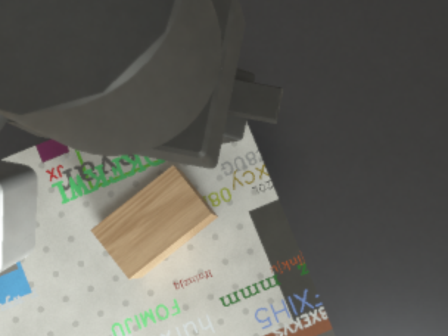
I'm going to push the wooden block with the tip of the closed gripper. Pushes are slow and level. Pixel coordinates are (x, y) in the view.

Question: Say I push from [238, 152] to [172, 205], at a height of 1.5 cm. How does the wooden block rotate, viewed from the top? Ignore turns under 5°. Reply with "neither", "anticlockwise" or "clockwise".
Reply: neither
